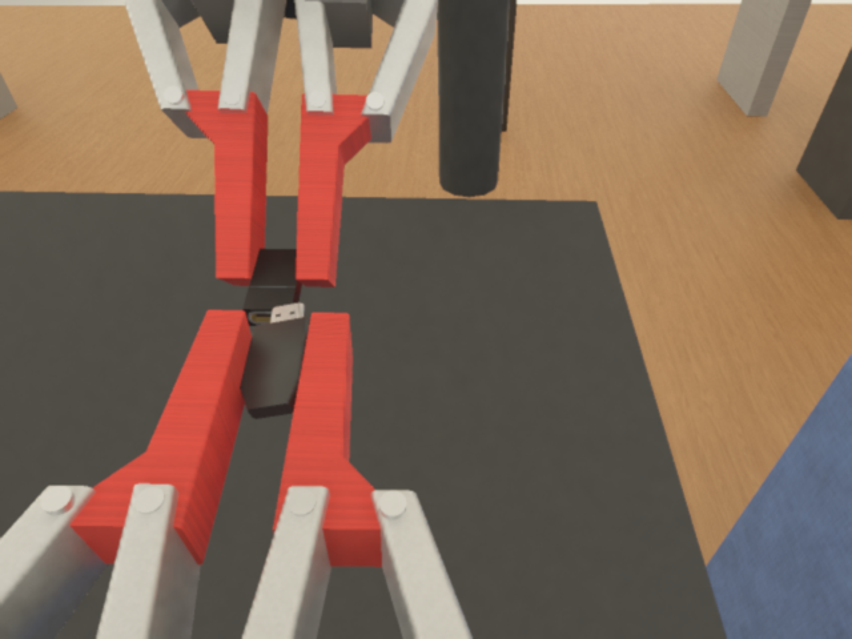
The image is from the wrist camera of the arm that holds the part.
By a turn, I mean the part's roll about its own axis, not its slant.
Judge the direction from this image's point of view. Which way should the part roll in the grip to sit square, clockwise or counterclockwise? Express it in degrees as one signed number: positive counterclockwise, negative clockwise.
-14.3
